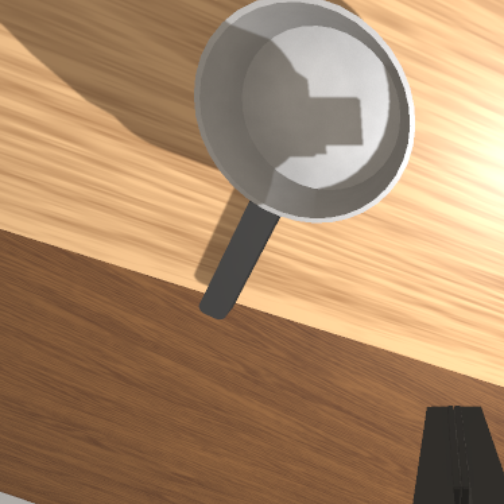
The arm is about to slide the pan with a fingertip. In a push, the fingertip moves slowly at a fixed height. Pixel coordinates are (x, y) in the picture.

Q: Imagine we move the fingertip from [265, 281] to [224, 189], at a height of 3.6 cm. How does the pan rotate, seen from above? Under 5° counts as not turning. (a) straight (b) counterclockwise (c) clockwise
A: c

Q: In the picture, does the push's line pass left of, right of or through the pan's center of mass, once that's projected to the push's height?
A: Left of it

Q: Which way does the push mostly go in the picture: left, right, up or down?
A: up
